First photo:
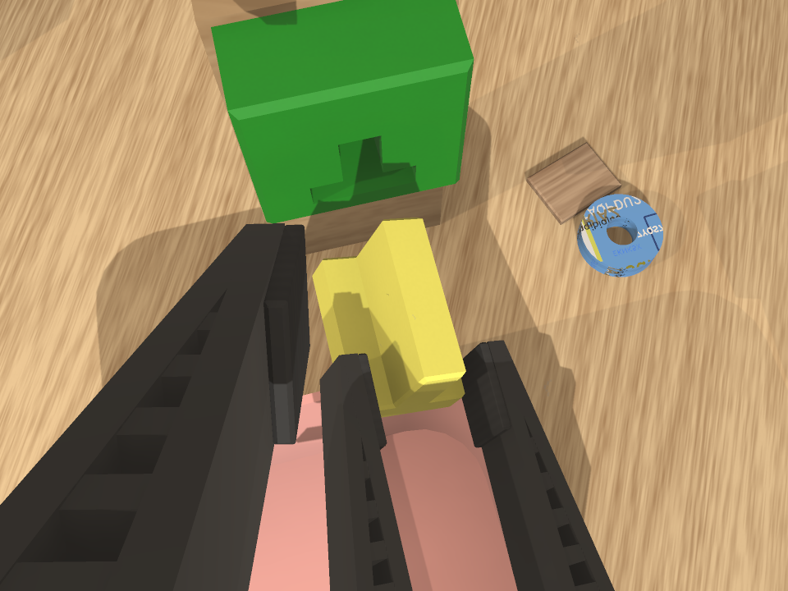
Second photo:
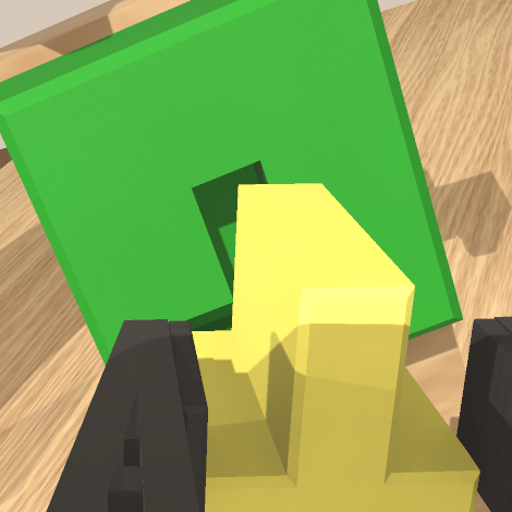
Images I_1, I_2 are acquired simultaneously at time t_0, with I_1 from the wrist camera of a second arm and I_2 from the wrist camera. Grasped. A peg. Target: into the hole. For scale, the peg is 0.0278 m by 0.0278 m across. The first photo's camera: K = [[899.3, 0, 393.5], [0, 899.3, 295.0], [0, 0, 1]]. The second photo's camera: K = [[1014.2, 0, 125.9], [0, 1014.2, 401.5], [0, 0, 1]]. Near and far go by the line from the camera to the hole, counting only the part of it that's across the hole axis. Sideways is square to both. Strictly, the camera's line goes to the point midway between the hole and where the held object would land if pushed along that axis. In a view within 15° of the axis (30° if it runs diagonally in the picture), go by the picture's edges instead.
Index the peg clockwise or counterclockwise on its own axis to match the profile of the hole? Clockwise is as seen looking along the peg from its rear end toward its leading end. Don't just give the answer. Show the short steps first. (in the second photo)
Across its leading end, its midline runs from (170, 292) to (372, 288)
Matched to the hole, that would run from (176, 327) to (369, 252)
So it's rolled about 22° clockwise
Final answer: Counterclockwise

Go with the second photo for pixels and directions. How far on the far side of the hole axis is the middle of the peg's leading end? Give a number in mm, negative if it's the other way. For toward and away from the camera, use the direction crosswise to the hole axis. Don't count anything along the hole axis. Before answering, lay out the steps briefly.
The second photo: leading end at (271, 290), hole at (256, 260)
The first photo: leading end at (381, 243), hole at (362, 168)
Let g be the gap along the axis, d the offset away from the second photo's camera, and s the offset to the right in the second photo
s ≈ 0.1 mm
In the second photo it looks 4.2 mm out along the axis: 0.35 g + 0.94 d = 4.2
In the first photo it looks 18.7 mm out along the axis: 0.88 g + 0.47 d - 0.01 s = 18.7
Solving: g = 23.5 mm, d = -4.3 mm
Final answer: -4.3
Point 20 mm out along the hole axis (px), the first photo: (380, 238)
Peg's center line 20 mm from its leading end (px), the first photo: (401, 320)
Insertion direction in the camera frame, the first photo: [-0.23, -0.91, 0.33]
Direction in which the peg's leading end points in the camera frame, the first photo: [-0.24, -0.91, 0.33]
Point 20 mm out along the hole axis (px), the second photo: (279, 308)
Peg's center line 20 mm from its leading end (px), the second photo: (303, 351)
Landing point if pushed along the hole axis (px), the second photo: (245, 236)
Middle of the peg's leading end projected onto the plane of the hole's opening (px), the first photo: (360, 160)
